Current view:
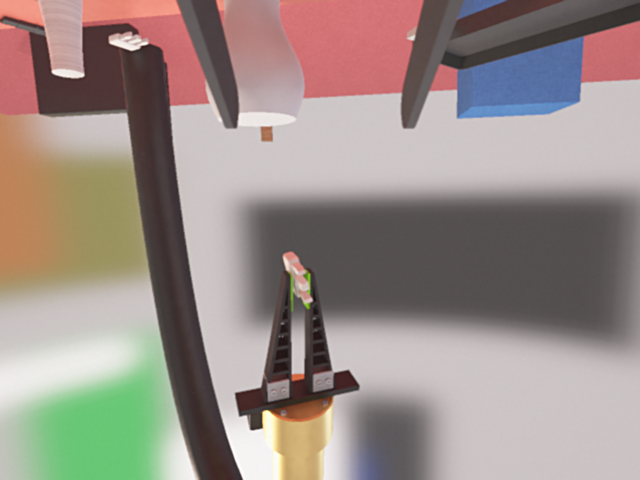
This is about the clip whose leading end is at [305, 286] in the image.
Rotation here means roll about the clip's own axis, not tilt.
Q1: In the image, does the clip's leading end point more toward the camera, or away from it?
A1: toward

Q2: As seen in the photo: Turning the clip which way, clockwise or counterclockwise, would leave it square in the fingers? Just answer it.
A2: clockwise

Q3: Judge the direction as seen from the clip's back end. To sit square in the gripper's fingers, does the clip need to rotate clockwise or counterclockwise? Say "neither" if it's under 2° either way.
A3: counterclockwise

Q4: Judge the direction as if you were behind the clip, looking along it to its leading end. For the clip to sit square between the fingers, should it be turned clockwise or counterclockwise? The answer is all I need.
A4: counterclockwise

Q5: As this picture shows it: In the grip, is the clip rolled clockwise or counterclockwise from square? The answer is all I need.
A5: counterclockwise
